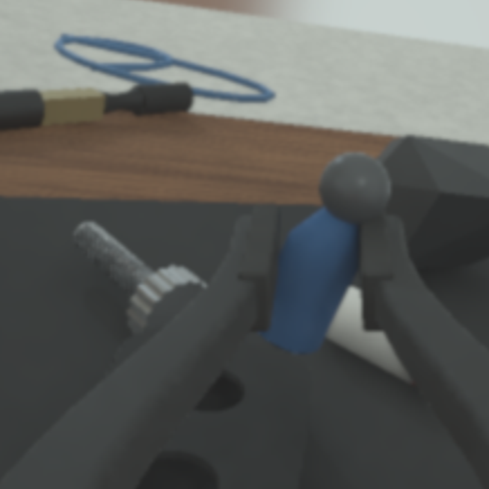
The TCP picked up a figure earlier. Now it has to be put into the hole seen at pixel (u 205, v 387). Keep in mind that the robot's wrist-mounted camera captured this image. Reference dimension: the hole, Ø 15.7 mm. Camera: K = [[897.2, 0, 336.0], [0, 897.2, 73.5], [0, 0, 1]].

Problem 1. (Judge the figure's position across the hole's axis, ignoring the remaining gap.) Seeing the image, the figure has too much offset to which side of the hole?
The right
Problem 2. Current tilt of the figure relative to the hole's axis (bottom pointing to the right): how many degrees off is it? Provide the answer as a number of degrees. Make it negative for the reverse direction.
-14
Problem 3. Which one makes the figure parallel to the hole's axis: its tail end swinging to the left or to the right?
Left
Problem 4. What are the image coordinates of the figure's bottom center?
(285, 330)
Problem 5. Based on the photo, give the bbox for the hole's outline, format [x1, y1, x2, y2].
[166, 365, 244, 411]
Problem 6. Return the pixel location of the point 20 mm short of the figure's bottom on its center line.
(327, 244)
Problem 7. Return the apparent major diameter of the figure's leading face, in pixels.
72 px
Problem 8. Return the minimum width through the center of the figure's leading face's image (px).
35 px
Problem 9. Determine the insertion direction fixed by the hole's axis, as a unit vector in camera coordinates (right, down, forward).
[-0.17, 0.96, 0.23]
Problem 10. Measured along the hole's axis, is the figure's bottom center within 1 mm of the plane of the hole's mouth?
No
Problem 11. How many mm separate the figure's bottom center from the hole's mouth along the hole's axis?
15.5 mm
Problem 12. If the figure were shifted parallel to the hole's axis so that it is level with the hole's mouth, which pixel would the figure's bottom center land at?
(272, 399)
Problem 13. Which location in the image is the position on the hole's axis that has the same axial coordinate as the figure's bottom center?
(216, 318)
